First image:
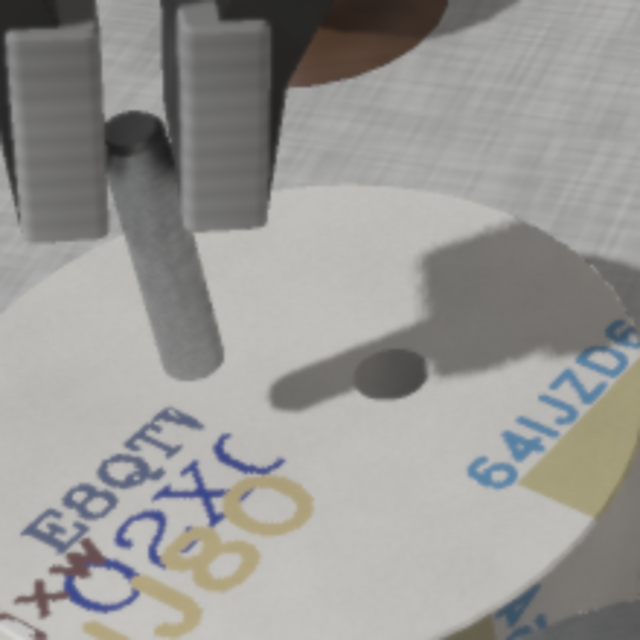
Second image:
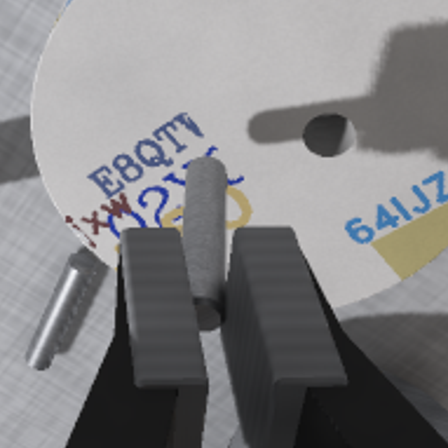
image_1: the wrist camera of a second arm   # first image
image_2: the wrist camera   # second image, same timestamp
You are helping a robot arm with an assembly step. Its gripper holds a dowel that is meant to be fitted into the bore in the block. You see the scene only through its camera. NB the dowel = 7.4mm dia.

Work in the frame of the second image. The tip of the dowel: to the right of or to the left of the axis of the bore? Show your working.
Tip at (206, 169), bore at (328, 135)
Gap along the axis ≈ 11.0 mm
Pushed straight in, it lands at (207, 140)
Its miss has a component of 121.7 px to the left
Scale that way ≈ 5.36 px/mm
Offset = 121.7 / 5.36 = 22.7 mm
Answer: Left
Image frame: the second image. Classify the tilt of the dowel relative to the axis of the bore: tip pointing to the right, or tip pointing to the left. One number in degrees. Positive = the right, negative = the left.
+1
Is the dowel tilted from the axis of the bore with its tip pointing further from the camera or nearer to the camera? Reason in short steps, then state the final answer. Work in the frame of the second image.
If it were straight, the dowel would be seen about 31° from end-on
It's seen about 36° from end-on
Its back end leans 36 - 31 = 5° further from the camera, so its tip points nearer to the camera
Answer: Nearer
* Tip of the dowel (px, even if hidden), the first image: (194, 363)
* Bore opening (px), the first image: (391, 374)
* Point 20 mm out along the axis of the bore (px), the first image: (367, 250)
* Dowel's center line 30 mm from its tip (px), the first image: (142, 176)
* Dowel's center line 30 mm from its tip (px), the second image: (202, 284)
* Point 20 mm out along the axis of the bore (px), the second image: (342, 193)
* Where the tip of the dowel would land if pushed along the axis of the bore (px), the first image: (212, 429)
